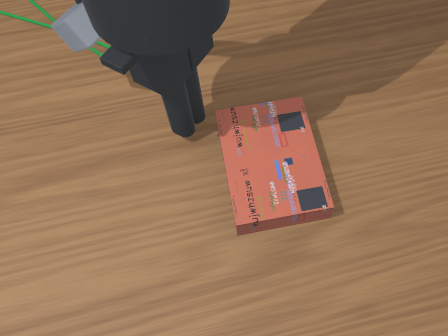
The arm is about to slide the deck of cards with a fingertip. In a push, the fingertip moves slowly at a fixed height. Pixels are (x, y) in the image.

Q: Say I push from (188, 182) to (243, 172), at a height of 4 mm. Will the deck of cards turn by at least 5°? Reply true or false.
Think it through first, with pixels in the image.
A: In the image, it goes mostly right.
The center of mass is at (271, 162).
The push's line passes through the center of mass.
Pushing right, through the center of mass, slides it with almost no turn.
Answer: false
